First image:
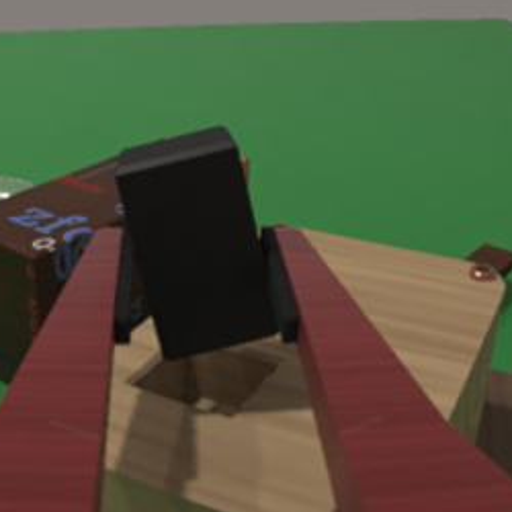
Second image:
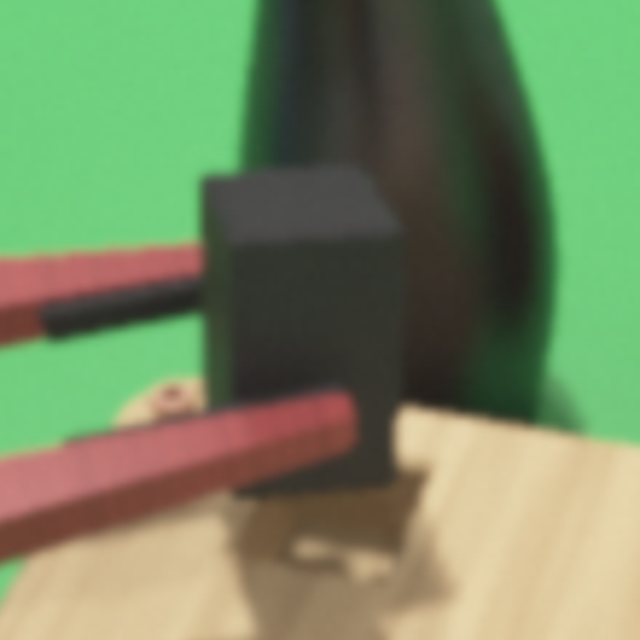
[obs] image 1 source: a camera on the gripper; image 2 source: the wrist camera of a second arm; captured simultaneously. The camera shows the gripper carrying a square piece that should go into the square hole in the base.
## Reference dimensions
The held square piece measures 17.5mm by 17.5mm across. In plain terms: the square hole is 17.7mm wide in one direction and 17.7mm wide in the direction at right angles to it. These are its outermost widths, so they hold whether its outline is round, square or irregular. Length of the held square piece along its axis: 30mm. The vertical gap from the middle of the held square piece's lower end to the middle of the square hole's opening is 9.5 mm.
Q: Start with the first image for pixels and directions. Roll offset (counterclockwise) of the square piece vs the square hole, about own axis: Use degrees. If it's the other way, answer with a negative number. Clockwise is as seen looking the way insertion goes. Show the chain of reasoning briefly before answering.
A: Across its tip, its midline runs from (169, 341) to (268, 317)
Matched to the square hole, that would run from (176, 330) to (263, 329)
So it's rolled about 33° counterclockwise
So: +33
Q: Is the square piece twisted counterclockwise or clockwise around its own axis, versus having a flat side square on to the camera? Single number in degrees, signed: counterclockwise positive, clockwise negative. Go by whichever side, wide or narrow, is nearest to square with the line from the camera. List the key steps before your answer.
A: Across its tip, its midline runs from (169, 341) to (268, 317)
Square to the camera, that would run from (169, 342) to (268, 317)
So it's rolled about 1° clockwise
So: -1
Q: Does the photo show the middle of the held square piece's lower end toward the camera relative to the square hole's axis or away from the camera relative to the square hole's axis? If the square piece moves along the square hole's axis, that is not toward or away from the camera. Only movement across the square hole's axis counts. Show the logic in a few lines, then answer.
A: The first image: tip at (218, 330), square hole at (206, 371)
The second image: tip at (298, 459), square hole at (331, 507)
Let g be the gap along the axis, d the offset away from the first image's camera, and s the offset to the right in the first image
s ≈ 1.7 mm
In the first image it looks 6.4 mm out along the axis: 0.84 g + 0.55 d = 6.4
In the second image it looks -2.7 mm across the axis (right is positive): 1.0 d + 0.03 s = -2.7
Solving: g = 9.4 mm, d = -2.8 mm
So: toward
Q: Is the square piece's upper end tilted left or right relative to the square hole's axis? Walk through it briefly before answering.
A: Tip at (218, 330)
20 mm back along its center line: (188, 208)
If it were straight, that would be at (222, 211)
The difference has a component of 33.9 px left
At about 6.81 px/mm, that's 33.9 / 6.81 = 5.0 mm
Its upper end leans asin(5.0 / 20) = 14° that way, so its tip points right
So: left
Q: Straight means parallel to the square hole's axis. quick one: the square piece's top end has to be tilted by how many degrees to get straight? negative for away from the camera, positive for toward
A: +9°
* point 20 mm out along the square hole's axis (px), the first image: (209, 261)
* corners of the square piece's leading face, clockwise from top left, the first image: (168, 324), (262, 301), (275, 336), (170, 361)
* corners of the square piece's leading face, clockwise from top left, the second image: (212, 432), (354, 420), (387, 487), (238, 501)
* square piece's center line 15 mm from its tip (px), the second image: (299, 331)
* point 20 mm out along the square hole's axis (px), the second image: (311, 371)
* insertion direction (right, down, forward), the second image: [0.02, 0.70, 0.71]
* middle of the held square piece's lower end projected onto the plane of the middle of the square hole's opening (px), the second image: (308, 522)
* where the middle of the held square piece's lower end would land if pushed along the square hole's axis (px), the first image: (217, 380)
